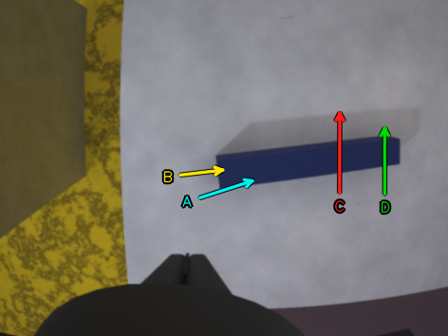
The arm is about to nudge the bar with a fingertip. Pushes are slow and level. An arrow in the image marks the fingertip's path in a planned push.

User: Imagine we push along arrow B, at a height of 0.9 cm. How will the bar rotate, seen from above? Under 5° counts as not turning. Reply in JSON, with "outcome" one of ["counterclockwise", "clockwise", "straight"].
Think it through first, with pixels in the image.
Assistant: The push goes from [180, 175] to [222, 170].
In the image, it goes mostly right.
The center of mass is at [312, 159].
The push's line passes through the center of mass.
Pushing right, through the center of mass, slides it with almost no turn.
Answer: {"outcome": "straight"}
